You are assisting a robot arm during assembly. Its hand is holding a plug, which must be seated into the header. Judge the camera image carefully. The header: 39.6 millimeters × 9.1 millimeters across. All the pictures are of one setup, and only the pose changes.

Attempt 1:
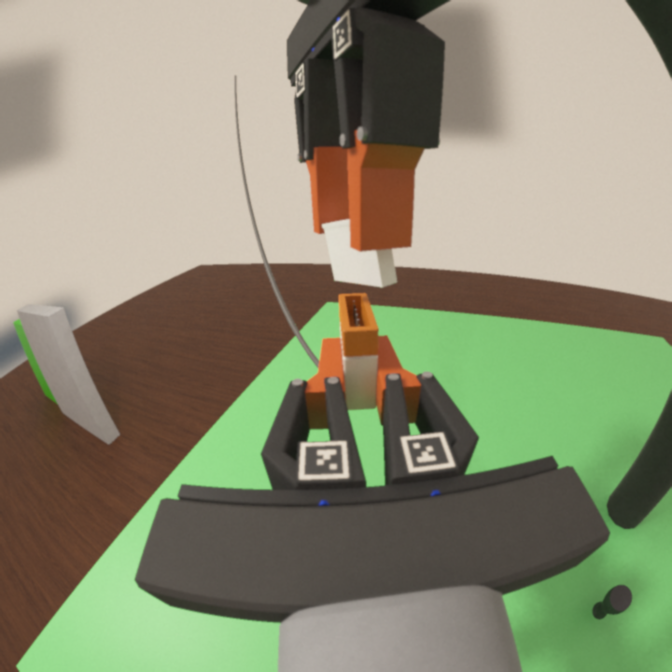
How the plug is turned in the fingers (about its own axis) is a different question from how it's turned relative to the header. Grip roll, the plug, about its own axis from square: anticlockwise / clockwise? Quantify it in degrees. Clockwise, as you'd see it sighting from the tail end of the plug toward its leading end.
Anticlockwise, 12°
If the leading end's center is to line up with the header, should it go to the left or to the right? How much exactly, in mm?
Left, 3.5 mm
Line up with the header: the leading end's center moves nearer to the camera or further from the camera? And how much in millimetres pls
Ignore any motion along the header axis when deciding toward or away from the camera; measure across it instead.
Nearer, 1.4 mm
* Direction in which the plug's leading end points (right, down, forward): [0.19, 0.91, 0.36]

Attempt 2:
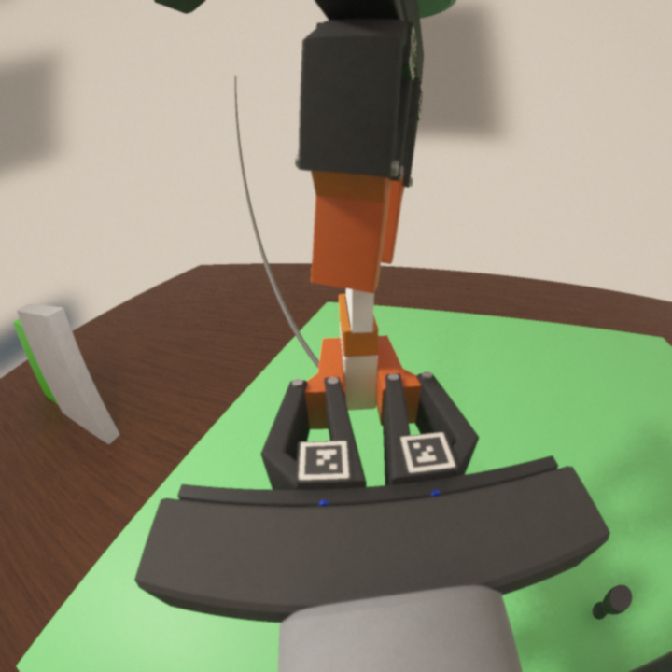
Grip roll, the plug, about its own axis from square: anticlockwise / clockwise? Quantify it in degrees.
Anticlockwise, 18°
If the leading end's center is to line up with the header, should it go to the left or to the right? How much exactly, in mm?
Left, 0.8 mm
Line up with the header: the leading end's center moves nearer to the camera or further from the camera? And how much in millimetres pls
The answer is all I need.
Further, 8.9 mm
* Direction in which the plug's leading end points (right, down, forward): [0.02, 0.88, 0.48]

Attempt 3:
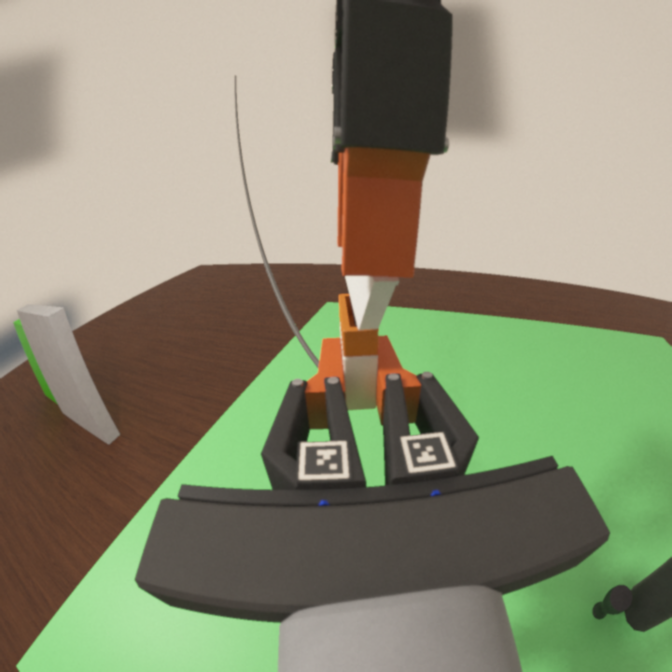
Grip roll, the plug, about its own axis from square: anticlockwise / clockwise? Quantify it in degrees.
Anticlockwise, 11°
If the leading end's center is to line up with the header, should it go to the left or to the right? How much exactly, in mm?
Left, 1.3 mm
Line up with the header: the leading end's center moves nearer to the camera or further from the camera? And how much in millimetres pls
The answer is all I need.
Further, 11.6 mm
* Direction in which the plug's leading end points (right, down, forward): [-0.12, 0.54, 0.83]

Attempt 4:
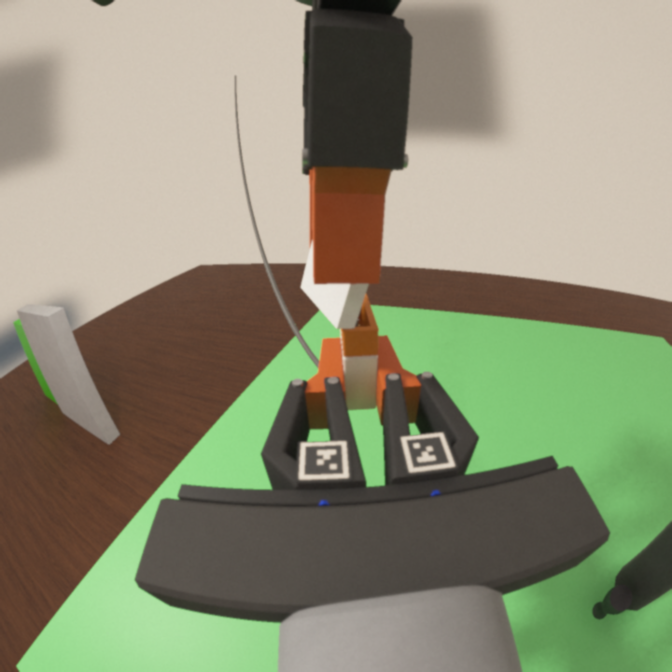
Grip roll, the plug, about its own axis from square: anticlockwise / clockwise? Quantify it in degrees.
Anticlockwise, 23°
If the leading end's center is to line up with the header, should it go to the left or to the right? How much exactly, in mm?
Right, 14.6 mm
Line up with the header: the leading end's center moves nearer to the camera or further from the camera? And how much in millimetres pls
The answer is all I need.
Further, 10.0 mm
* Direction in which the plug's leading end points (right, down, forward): [-0.26, 0.84, 0.48]

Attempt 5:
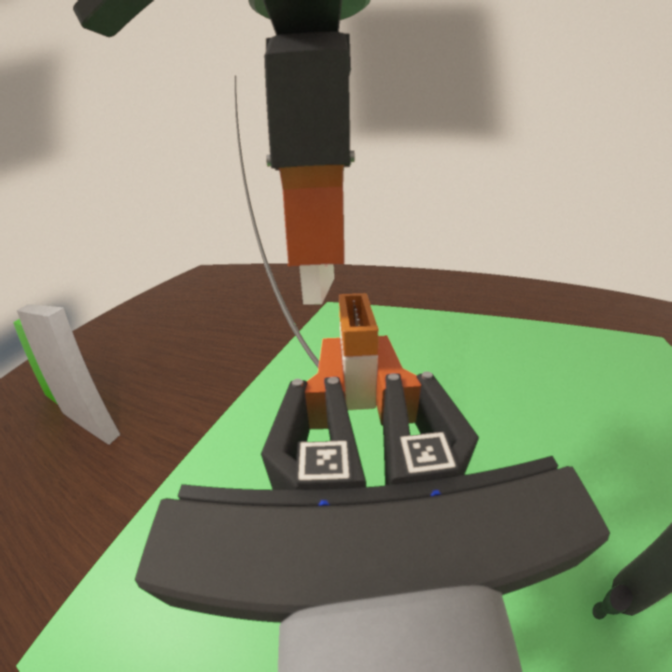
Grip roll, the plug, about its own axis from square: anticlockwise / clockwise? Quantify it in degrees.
Clockwise, 10°
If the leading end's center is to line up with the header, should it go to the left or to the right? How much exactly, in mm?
Right, 17.4 mm
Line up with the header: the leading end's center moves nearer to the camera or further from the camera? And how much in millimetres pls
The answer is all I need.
Nearer, 10.1 mm
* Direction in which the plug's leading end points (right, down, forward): [0.06, 0.89, 0.46]

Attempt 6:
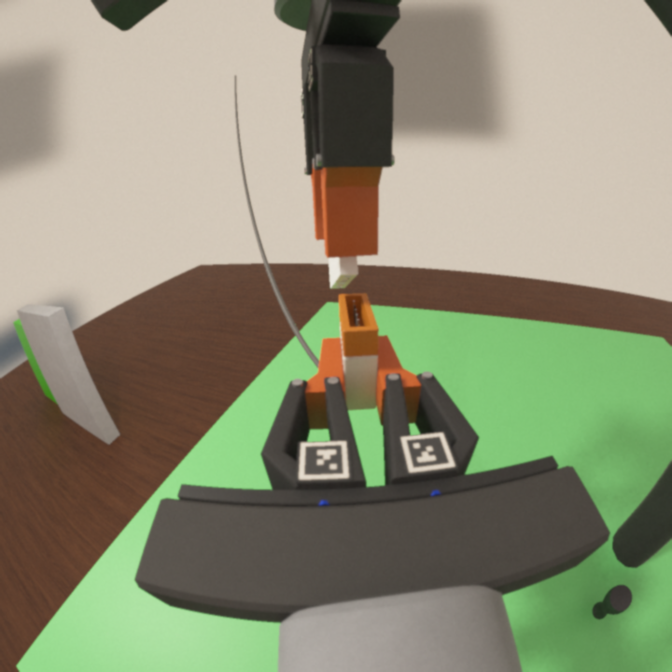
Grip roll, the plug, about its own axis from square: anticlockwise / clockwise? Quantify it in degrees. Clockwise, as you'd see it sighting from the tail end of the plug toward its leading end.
Clockwise, 1°
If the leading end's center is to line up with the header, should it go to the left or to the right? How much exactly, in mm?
Right, 6.4 mm
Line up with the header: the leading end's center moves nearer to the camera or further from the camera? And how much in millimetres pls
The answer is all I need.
Nearer, 15.2 mm
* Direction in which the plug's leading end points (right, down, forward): [0.06, 1.00, 0.00]

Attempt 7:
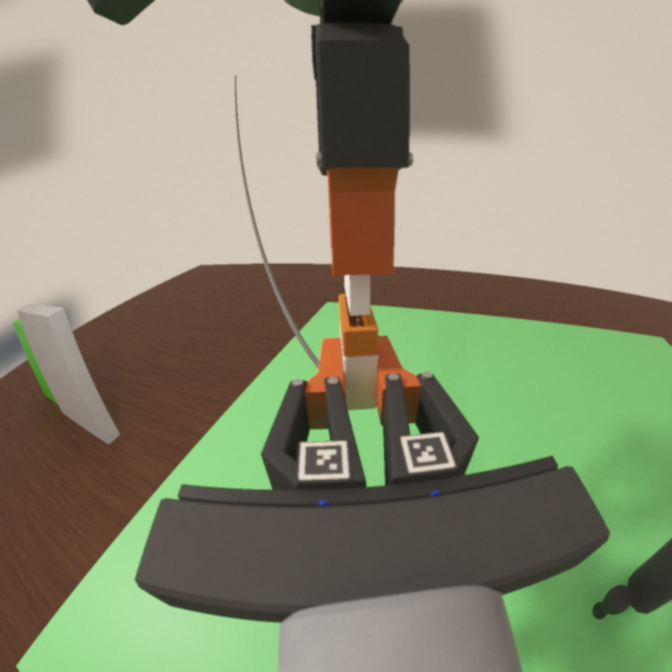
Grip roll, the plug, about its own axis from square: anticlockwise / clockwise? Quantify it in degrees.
0°
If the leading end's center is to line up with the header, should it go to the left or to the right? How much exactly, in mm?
0.0 mm
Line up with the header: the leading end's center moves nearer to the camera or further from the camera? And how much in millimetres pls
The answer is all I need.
0.0 mm
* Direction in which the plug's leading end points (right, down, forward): [0.04, 0.89, 0.46]
